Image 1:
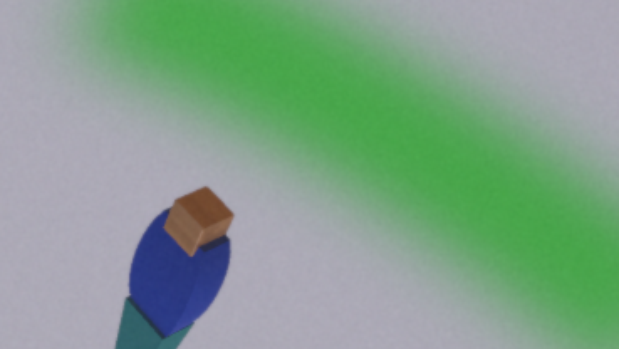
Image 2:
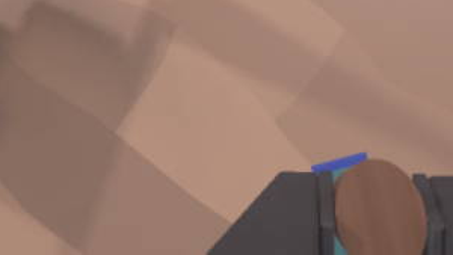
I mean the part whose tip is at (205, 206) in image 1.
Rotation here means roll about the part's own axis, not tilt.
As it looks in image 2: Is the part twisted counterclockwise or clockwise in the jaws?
Counterclockwise

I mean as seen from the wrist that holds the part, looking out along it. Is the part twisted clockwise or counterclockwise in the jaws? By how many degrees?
Counterclockwise, 15.9°

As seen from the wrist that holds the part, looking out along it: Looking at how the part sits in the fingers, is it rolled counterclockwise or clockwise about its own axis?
Counterclockwise

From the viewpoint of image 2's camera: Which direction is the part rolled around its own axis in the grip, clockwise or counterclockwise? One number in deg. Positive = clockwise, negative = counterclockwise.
-15.9
